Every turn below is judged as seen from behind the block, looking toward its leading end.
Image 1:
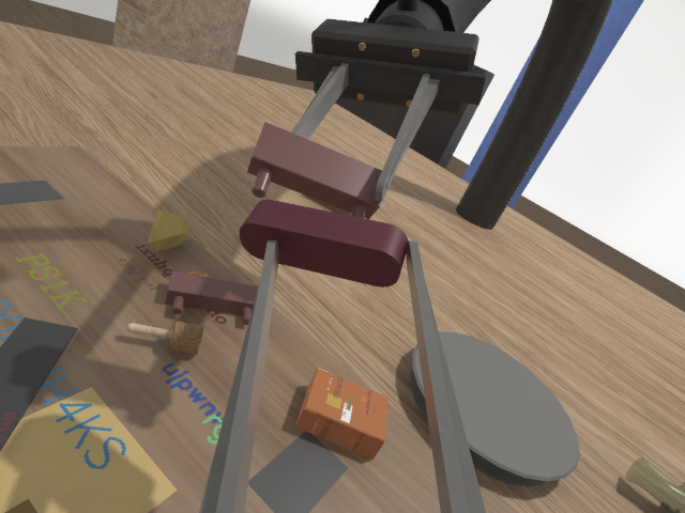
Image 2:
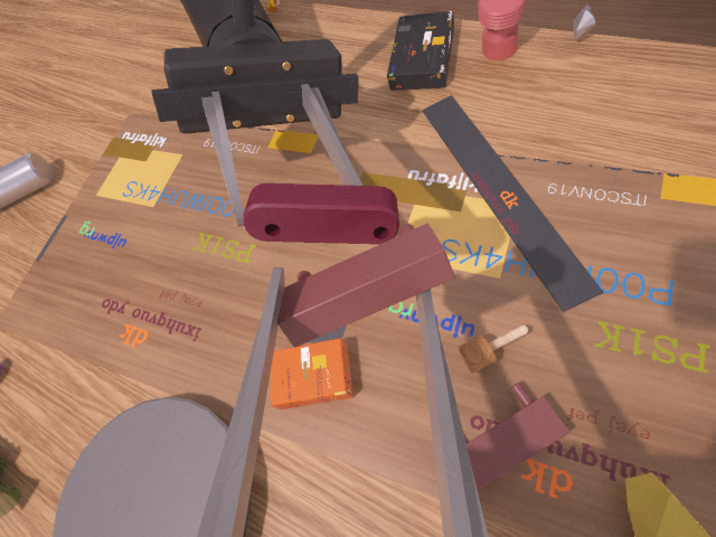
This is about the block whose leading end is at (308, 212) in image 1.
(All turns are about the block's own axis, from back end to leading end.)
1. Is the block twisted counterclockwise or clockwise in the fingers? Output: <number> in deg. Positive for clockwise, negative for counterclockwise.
-26
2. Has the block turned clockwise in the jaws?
No
